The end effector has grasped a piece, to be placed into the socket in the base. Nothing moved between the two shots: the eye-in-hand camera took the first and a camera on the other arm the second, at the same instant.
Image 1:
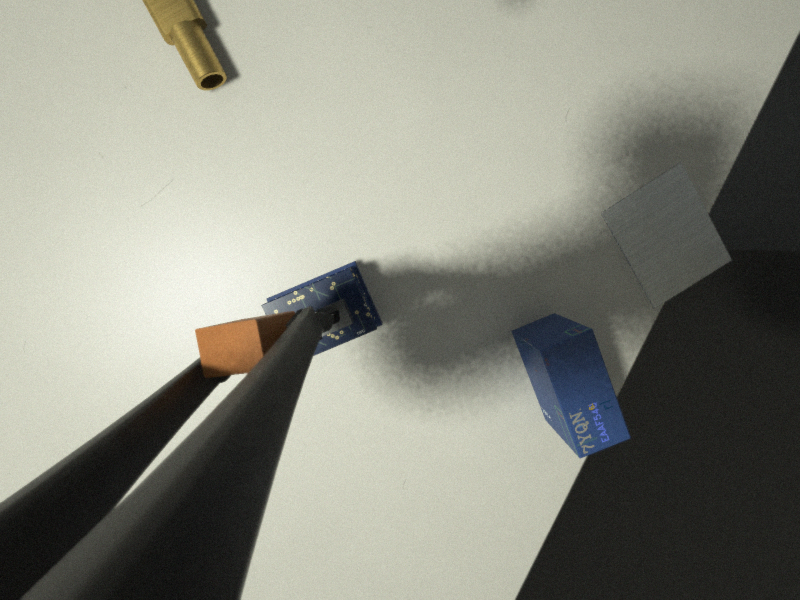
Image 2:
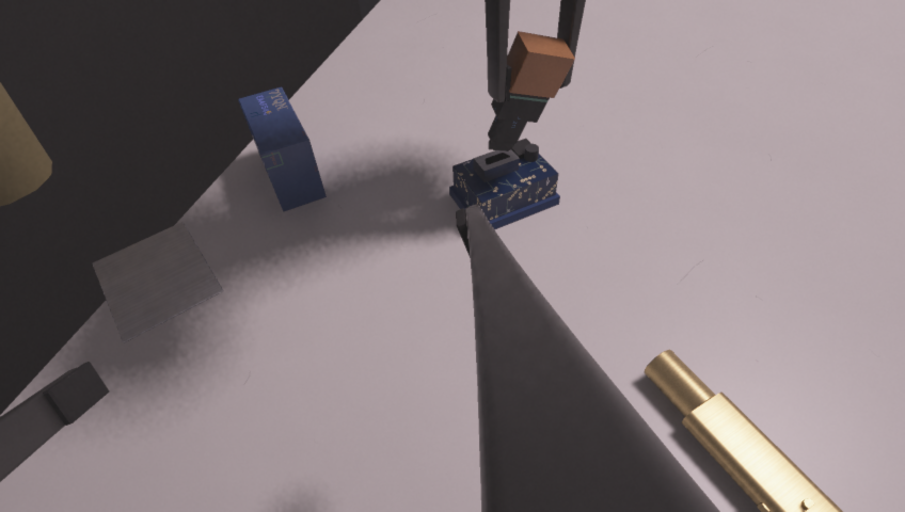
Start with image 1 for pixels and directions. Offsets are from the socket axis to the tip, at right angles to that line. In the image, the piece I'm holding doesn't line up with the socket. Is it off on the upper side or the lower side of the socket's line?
upper
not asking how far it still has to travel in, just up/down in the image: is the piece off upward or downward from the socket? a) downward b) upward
b
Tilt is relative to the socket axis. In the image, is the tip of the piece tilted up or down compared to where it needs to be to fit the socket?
down
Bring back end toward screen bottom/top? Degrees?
Toward screen bottom, 2°
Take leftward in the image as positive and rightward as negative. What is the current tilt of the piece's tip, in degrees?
-19°
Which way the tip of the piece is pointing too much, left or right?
It points too much to the right.
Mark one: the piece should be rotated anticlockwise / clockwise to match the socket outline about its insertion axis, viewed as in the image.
anticlockwise
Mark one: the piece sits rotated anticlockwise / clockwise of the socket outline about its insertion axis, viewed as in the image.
clockwise
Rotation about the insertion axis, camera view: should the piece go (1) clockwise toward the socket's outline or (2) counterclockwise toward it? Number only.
2
